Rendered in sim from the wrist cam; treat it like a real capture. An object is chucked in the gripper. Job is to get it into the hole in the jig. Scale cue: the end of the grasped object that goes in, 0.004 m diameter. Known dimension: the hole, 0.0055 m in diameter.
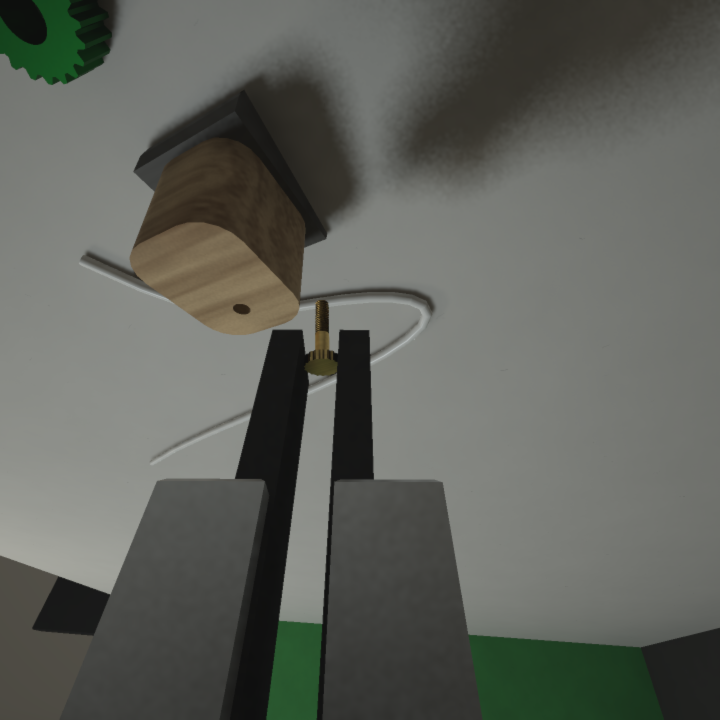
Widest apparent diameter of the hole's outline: 18 px
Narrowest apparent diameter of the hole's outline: 10 px
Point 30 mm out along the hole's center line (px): [227, 394]
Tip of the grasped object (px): [322, 303]
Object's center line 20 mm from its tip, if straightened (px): [319, 363]
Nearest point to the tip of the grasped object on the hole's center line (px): [239, 322]

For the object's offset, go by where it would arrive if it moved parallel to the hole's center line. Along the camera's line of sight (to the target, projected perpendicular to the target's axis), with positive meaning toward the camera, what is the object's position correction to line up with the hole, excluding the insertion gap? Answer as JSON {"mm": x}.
{"mm": -14.9}

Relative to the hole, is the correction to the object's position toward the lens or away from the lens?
Away from the lens
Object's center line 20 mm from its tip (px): [322, 363]
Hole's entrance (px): [241, 309]
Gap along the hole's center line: 5.4 mm
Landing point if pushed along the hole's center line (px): [322, 289]

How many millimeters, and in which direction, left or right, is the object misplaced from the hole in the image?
23.5 mm, right

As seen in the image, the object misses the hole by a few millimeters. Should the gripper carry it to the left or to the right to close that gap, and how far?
To the left, 23.5 mm

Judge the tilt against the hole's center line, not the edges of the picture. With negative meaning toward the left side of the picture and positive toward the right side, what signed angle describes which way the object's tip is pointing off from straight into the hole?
-2°

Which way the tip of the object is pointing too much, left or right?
It points too much to the left.
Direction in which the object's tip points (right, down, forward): [-0.05, -0.86, 0.50]
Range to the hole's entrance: 13.0 cm
